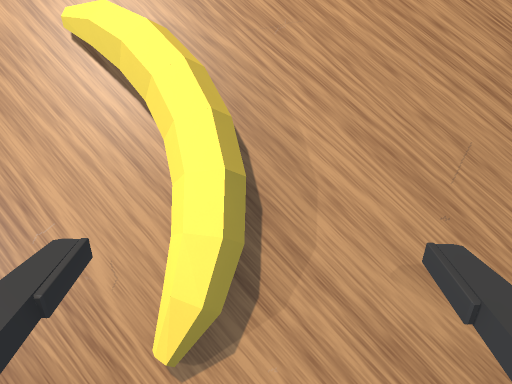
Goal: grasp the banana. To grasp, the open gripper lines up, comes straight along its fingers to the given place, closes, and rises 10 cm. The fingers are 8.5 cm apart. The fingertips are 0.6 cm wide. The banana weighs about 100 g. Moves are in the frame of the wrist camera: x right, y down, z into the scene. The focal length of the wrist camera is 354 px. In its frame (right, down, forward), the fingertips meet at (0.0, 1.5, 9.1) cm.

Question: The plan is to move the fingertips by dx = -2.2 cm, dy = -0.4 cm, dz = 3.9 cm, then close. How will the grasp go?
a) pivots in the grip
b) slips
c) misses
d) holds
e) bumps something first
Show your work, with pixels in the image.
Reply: Open fingertips: (81, 219) and (312, 222)
Their height above the table: 3.6 cm
Way in: clear.
Between the pads: nothing. They close 0.9 cm short of it.
Answer: c
